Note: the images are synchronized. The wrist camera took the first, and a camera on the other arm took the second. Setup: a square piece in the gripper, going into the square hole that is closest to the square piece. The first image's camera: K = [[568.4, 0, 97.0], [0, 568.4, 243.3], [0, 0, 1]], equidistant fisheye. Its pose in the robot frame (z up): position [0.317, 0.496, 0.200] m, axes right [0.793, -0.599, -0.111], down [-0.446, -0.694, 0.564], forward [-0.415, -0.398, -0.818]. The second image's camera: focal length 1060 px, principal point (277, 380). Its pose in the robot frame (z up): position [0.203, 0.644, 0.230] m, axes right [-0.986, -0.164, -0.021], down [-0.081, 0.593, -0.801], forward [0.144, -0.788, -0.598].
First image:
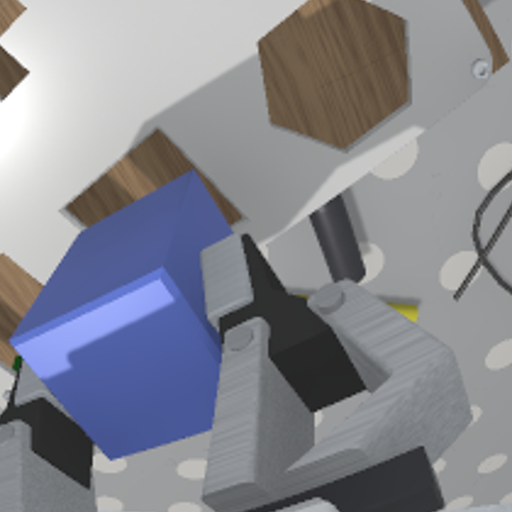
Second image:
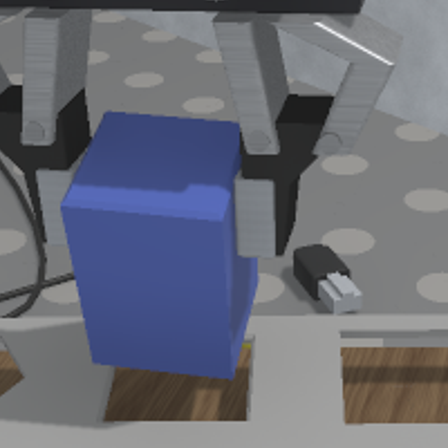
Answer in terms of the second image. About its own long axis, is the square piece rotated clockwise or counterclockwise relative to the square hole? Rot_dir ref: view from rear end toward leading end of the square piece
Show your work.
Across its leading end, its midline runs from (117, 318) to (241, 331)
Matched to the square hole, that would run from (115, 324) to (242, 324)
So it's rolled about 9° clockwise
Answer: Clockwise
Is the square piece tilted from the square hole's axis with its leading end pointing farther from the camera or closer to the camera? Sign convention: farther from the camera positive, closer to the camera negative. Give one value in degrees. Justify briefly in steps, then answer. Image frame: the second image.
Leading end at (178, 324)
50 mm back along its center line: (160, 166)
If it were straight, that would be at (162, 144)
The difference has a component of 17.8 px closer to the camera
At about 1.86 px/mm, that's 17.8 / 1.86 = 9.6 mm
Its rear end leans asin(9.6 / 50) = 11° that way, so its leading end points farther from the camera
Answer: 11
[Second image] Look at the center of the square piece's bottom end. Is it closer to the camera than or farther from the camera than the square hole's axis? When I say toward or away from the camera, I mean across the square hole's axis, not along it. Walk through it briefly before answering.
The second image: leading end at (178, 324), square hole at (179, 375)
The first image: leading end at (171, 255), square hole at (153, 215)
Let g be the gap along the axis, d the offset away from the second image's camera, and s the offset to the right in the second image
s ≈ 1.0 mm
In the second image it looks 13.1 mm out along the axis: 0.81 g + 0.59 d = 13.1
In the first image it looks 5.3 mm across the axis (right is positive): 0.8 d - 0.6 s = 5.3
Solving: g = 10.8 mm, d = 7.4 mm
Answer: Farther
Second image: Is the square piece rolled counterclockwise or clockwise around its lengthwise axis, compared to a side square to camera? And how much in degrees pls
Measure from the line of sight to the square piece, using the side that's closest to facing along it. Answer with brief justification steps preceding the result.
Across its leading end, its midline runs from (117, 318) to (241, 331)
Square to the camera, that would run from (114, 332) to (242, 317)
So it's rolled about 18° clockwise
Answer: Clockwise, 18°
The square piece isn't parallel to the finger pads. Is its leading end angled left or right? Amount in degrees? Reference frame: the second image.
Left, 3°
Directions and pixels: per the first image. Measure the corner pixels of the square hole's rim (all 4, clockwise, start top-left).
(62, 210), (158, 130), (245, 220), (149, 287)
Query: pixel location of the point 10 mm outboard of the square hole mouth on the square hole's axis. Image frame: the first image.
(152, 235)
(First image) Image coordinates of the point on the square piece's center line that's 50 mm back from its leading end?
(134, 376)
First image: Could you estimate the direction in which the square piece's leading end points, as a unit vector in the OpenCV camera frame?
[0.25, -0.44, 0.86]
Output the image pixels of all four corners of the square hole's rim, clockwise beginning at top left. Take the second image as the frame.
(120, 336), (251, 336), (245, 418), (100, 419)
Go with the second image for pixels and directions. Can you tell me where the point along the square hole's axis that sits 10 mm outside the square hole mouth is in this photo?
(176, 343)
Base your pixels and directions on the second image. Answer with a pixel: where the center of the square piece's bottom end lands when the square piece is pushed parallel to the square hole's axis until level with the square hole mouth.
(182, 358)
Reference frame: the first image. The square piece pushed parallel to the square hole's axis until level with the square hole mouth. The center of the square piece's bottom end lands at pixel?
(172, 232)
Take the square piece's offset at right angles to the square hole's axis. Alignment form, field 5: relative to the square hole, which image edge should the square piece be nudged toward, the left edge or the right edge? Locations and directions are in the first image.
Left edge
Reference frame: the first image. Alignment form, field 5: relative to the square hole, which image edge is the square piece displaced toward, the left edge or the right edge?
Right edge
